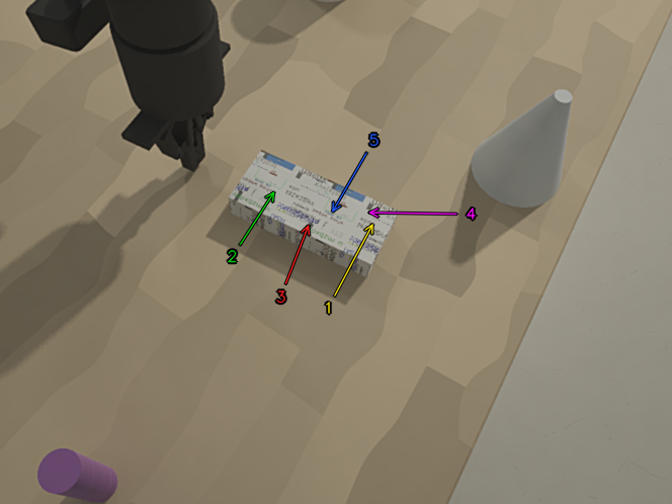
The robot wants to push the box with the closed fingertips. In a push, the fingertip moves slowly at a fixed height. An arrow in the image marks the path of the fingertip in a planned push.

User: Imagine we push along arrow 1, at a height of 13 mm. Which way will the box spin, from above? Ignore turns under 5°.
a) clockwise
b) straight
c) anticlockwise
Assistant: c
